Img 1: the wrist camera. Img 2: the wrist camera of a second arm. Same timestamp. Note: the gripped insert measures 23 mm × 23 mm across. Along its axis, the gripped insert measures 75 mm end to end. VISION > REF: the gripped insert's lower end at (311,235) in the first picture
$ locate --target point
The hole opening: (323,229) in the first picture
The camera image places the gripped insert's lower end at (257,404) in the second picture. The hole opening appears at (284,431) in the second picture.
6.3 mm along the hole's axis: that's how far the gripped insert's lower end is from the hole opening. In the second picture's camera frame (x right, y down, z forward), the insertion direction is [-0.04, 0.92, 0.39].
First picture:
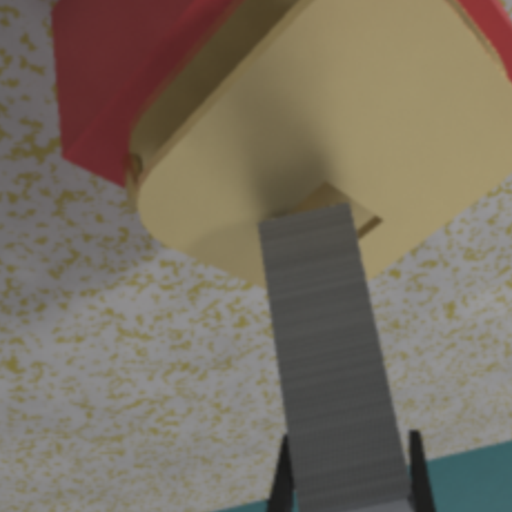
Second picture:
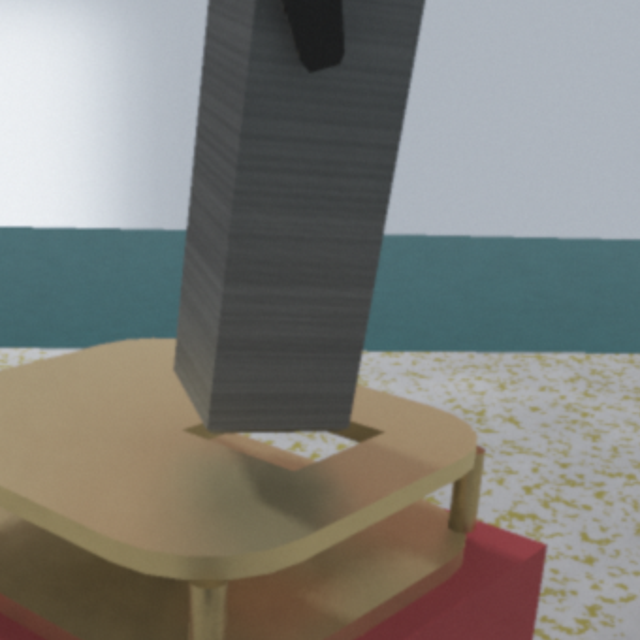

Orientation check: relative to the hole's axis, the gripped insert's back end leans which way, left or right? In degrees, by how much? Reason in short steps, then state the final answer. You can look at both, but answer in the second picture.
Tip at (257,404)
30 mm back along its center line: (281,222)
If it were straight, that would be at (263,217)
The difference has a component of 18.5 px right
At about 6.65 px/mm, that's 18.5 / 6.65 = 2.8 mm
Its back end leans asin(2.8 / 30) = 5° that way, so its tip points left
Answer: right, 5 degrees
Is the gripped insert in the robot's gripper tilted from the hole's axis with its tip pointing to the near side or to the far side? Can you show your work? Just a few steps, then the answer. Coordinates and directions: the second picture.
If it were straight, the gripped insert would be seen about 71° from end-on
It's seen about 66° from end-on
Its back end leans 71 - 66 = 5° to the near side, so its tip points to the far side
Answer: far side
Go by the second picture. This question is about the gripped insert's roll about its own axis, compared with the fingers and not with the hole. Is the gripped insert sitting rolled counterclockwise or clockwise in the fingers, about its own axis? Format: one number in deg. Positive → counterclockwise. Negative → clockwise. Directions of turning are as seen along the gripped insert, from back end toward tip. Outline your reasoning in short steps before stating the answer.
Across its tip, its midline runs from (195,405) to (316,404)
Square in the fingers, that would run from (194,402) to (318,407)
So it's rolled about 6° counterclockwise
Answer: 6
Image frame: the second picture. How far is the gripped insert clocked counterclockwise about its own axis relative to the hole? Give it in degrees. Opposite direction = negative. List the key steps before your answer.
Across its tip, its midline runs from (195,405) to (316,404)
Matched to the hole, that would run from (213,419) to (297,391)
So it's rolled about 31° clockwise
Answer: -31
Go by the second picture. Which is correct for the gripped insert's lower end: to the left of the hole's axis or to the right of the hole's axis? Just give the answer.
left
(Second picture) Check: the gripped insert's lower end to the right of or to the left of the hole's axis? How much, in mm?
left, 4.7 mm
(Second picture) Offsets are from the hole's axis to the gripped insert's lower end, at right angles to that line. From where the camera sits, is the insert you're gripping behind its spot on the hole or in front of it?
In front
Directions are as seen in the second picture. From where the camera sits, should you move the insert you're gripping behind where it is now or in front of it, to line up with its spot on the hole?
Behind
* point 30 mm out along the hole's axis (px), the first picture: (351,317)
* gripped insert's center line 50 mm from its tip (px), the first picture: (344,413)
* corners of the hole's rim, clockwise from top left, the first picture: (259,237), (325,180), (384,220), (321,269)
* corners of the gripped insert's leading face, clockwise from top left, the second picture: (181,379), (296,379), (338,431), (211,433)
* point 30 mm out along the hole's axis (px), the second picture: (292,253)
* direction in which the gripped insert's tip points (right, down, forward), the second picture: [-0.13, 0.88, 0.45]
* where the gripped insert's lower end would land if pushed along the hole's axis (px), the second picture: (256,441)
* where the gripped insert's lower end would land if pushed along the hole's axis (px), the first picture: (306,218)
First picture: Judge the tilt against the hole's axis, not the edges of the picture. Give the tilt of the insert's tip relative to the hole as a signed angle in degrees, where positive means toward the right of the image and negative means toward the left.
+6°
